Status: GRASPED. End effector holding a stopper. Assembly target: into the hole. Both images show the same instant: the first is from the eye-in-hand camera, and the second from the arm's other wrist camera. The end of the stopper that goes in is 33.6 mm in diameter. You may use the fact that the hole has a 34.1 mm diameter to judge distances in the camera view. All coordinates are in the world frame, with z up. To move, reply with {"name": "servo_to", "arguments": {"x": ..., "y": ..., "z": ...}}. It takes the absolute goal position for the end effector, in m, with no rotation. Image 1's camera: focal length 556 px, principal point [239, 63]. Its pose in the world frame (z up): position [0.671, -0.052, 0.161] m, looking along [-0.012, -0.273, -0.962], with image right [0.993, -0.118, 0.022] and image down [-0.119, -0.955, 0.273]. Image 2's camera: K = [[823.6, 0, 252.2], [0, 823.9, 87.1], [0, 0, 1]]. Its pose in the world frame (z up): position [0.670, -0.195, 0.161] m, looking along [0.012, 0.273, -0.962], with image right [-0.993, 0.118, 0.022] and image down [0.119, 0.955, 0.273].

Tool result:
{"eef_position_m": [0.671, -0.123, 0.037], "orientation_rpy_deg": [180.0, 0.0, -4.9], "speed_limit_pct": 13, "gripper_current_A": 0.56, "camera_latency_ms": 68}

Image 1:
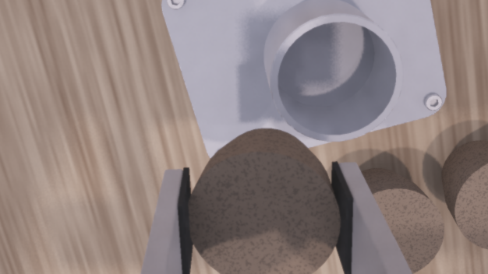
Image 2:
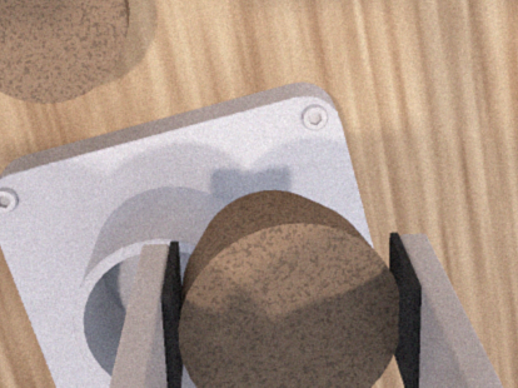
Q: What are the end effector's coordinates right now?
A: [0.671, -0.123, 0.037]
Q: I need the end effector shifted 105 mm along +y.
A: {"name": "servo_to", "arguments": {"x": 0.671, "y": -0.018, "z": 0.037}}
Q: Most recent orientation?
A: [180.0, 0.0, -4.9]
